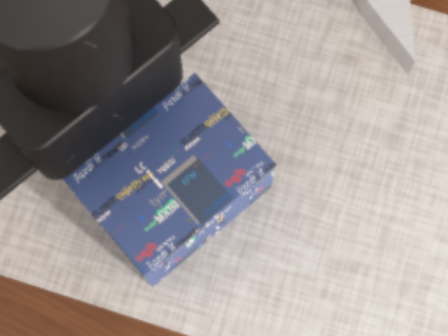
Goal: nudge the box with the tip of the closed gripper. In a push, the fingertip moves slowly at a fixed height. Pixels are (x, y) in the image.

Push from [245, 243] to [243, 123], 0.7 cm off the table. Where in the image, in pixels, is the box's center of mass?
[173, 183]

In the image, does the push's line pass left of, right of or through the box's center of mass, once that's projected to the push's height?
Right of it

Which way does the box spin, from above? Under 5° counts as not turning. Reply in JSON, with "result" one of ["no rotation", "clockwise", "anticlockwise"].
{"result": "anticlockwise"}
